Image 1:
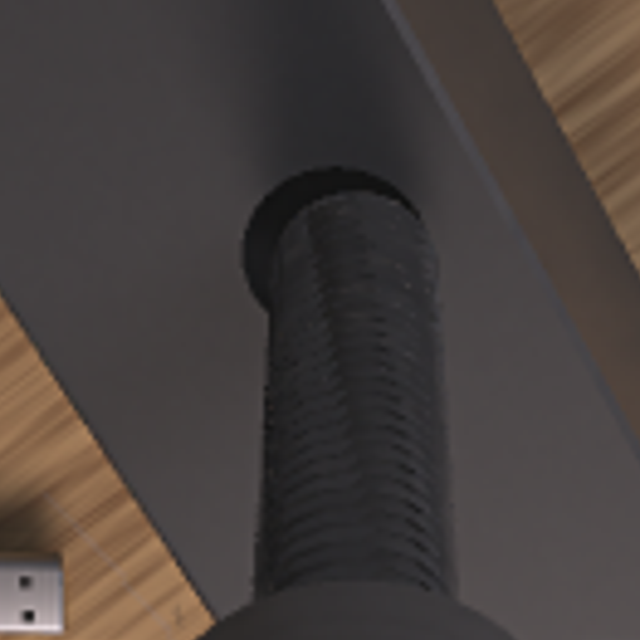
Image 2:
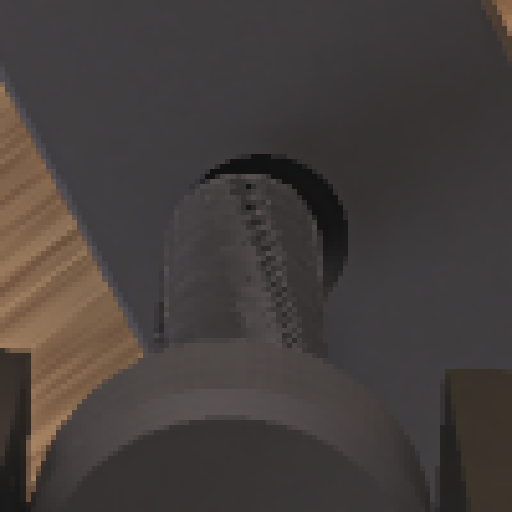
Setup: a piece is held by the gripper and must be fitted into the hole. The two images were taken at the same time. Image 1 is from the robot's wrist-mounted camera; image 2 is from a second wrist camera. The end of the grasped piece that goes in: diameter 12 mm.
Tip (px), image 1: (355, 267)
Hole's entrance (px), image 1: (335, 255)
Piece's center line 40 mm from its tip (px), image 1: (355, 547)
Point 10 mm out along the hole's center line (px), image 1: (334, 315)
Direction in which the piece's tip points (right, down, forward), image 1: [0.00, -0.53, 0.85]
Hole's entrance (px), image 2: (262, 239)
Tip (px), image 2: (243, 246)
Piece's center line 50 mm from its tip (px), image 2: (234, 456)
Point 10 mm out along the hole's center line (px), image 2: (261, 273)
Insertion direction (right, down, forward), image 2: [-0.01, -0.26, 0.96]
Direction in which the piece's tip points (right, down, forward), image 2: [-0.01, -0.26, 0.96]
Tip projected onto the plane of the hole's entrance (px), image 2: (244, 238)
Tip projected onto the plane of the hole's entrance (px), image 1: (355, 254)

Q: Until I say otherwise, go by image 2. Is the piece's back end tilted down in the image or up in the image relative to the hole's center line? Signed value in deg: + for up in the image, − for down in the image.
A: 0.0

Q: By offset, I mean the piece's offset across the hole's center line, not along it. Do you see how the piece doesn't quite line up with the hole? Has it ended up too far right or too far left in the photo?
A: It's ended up too far left.
